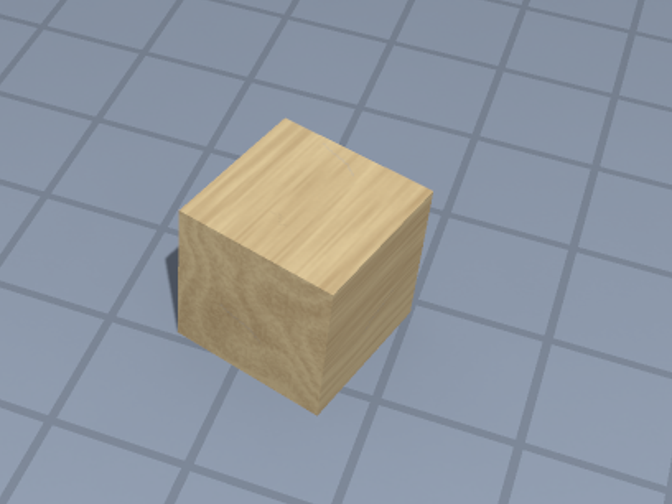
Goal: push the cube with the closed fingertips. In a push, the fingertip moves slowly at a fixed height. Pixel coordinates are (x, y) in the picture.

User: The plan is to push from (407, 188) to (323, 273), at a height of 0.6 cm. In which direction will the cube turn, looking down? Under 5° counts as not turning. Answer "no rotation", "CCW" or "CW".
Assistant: no rotation
